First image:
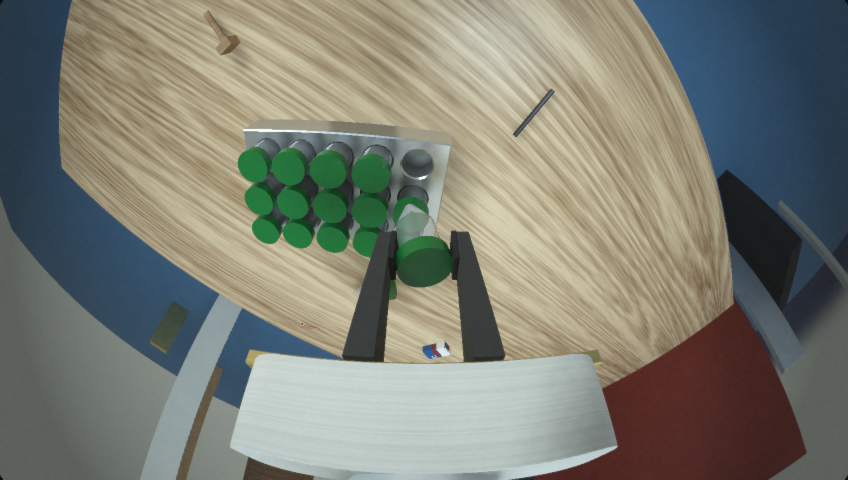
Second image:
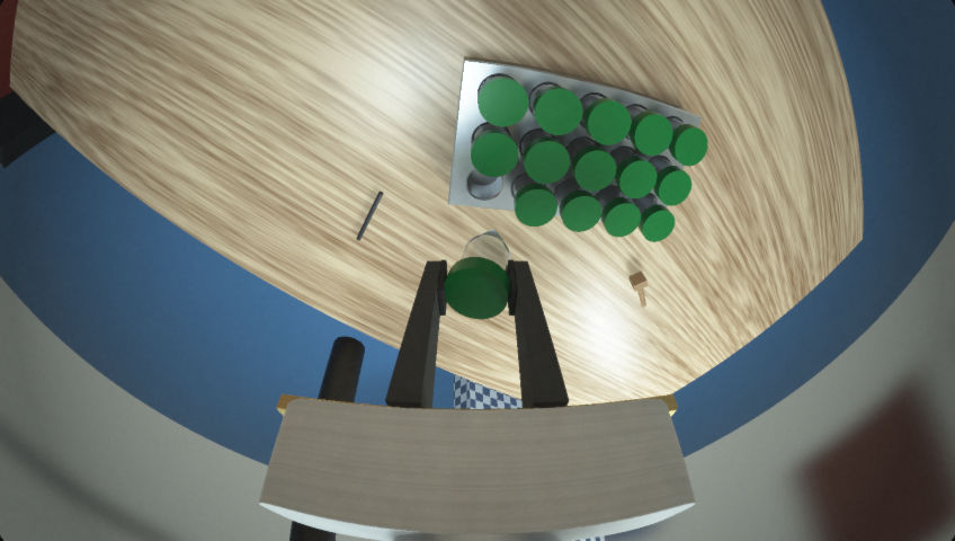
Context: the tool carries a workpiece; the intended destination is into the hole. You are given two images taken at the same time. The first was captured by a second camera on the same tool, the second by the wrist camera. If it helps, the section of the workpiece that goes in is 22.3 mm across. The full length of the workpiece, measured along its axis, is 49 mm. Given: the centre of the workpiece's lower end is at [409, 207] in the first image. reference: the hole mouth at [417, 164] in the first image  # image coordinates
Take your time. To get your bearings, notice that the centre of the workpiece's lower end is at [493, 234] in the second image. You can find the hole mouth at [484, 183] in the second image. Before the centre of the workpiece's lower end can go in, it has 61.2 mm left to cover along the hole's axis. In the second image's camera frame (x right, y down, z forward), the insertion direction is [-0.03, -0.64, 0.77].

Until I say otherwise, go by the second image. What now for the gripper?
Swing the workpiece's rear end 12° right and 5° away from the camera, pivoting on its leading end. Move the workpiece 1.5 mm left. Then guide it straight in.
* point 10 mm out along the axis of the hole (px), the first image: [416, 170]
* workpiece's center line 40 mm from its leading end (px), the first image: [422, 255]
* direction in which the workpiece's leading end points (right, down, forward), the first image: [-0.19, -0.66, 0.73]
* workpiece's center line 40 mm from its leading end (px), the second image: [479, 281]
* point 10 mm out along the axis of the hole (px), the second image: [485, 190]
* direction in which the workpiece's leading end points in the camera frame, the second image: [0.19, -0.59, 0.79]
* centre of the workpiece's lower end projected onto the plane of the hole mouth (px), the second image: [487, 183]
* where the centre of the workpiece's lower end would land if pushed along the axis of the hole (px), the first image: [415, 164]
